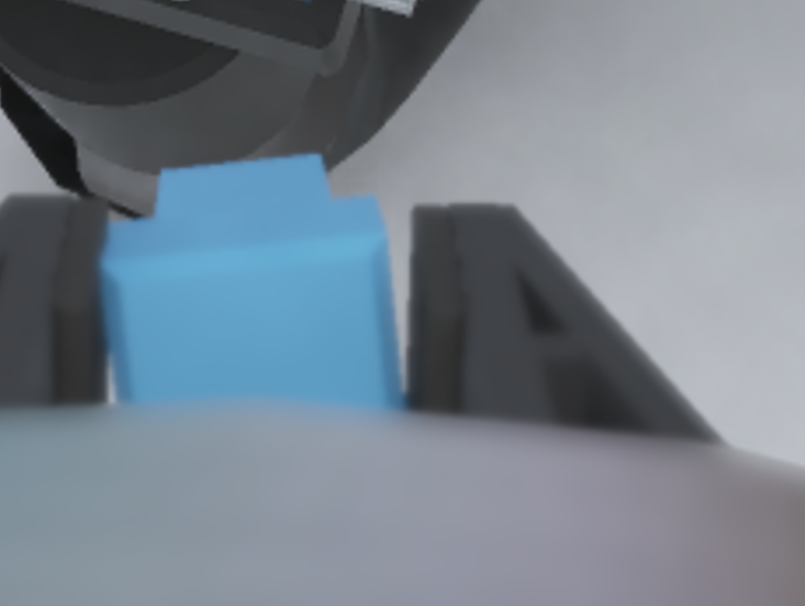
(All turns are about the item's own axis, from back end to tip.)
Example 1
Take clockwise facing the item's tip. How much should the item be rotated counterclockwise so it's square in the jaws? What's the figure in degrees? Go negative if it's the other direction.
7

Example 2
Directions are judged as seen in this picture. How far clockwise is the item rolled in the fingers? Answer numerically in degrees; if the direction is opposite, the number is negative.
-7

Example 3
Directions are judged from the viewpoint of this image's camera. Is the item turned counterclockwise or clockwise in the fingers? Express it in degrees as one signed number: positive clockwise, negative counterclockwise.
-7
